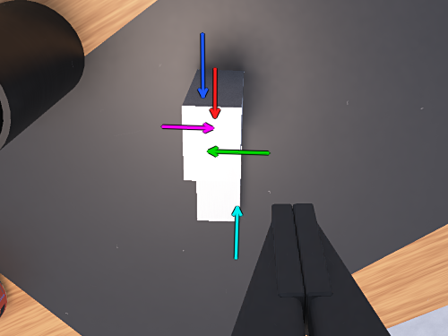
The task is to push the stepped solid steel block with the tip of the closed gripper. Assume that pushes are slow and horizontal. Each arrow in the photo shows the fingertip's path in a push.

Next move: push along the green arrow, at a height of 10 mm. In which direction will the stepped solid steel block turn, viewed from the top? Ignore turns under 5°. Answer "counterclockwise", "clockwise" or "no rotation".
clockwise
